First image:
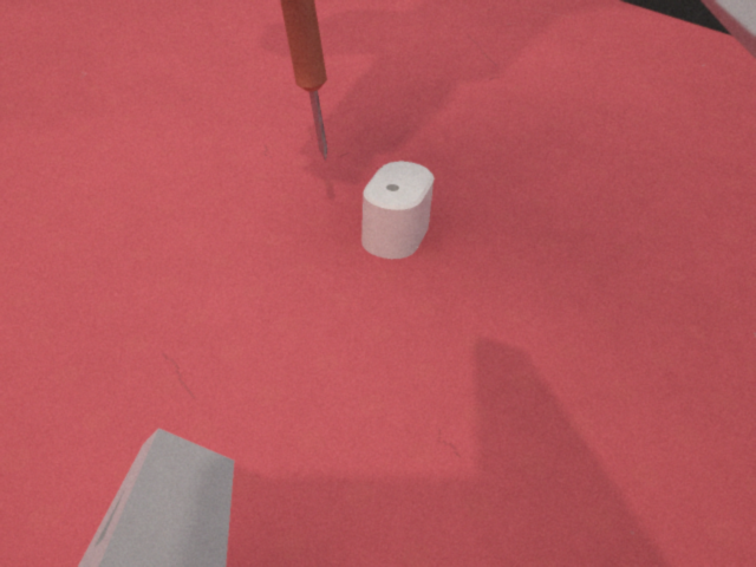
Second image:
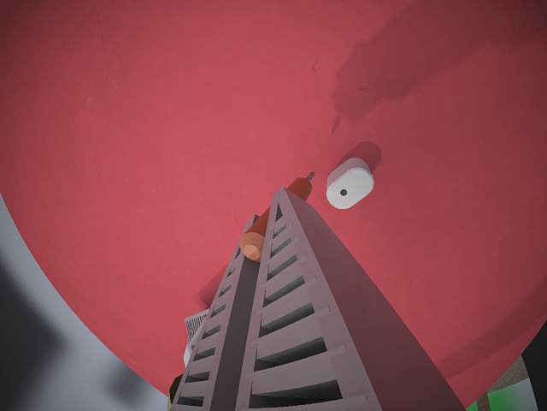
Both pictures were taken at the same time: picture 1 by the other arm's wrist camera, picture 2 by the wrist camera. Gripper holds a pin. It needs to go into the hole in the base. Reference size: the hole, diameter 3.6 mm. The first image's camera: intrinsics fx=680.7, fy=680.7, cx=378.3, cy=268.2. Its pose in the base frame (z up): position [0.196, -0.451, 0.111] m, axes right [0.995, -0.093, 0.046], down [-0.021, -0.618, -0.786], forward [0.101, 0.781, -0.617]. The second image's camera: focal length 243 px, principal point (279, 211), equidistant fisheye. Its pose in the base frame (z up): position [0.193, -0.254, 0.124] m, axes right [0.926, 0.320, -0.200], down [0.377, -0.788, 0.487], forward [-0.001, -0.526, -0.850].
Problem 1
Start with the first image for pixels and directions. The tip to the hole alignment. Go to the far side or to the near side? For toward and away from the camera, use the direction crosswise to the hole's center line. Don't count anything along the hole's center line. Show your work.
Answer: The first image: tip at (325, 160), hole at (392, 187)
The second image: tip at (313, 172), hole at (343, 192)
Let g be the gap along the axis, d the offset away from the first image's camera, and s the offset to the right in the first image
s ≈ -18.0 mm
In the first image it looks 6.0 mm out along the axis: 0.86 g + 0.52 d + 0.03 s = 6.0
In the second image it looks -10.2 mm out along the axis: 0.42 g - 0.74 d + 0.53 s = -10.2
Solving: g = 5.3 mm, d = 3.9 mm
Answer: near side
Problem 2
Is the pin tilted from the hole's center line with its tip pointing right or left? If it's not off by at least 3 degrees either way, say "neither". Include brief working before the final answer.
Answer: Tip at (325, 160)
30 mm back along its center line: (305, 48)
If it were straight, that would be at (325, 48)
The difference has a component of 19.5 px left
At about 4.22 px/mm, that's 19.5 / 4.22 = 4.6 mm
Its tail end leans asin(4.6 / 30) = 9° that way, so its tip points right
Answer: right
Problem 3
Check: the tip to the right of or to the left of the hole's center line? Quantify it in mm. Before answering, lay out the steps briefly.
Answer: Tip at (325, 160), hole at (392, 187)
Gap along the axis ≈ 5.2 mm
Pushed straight in, it lands at (325, 177)
Its miss has a component of 67.5 px left
Scale that way ≈ 3.74 px/mm
Offset = 67.5 / 3.74 = 18.0 mm
Answer: 18.0 mm left
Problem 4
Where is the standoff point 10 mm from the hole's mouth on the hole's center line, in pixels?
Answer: (394, 154)
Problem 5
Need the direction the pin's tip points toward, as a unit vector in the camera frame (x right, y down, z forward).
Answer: [0.11, 0.79, 0.60]
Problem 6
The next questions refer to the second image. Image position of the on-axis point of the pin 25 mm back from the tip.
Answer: (299, 190)
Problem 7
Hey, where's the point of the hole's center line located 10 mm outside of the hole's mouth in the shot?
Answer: (344, 202)
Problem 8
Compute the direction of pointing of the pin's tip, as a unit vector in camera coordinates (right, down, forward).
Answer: [0.33, -0.40, 0.85]
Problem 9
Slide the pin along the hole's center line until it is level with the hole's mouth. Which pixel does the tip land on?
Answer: (314, 168)
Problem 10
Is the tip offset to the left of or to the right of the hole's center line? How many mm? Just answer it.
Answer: 14.2 mm left
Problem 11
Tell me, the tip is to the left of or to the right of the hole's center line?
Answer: left
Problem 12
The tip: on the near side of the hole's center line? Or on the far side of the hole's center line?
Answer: near side
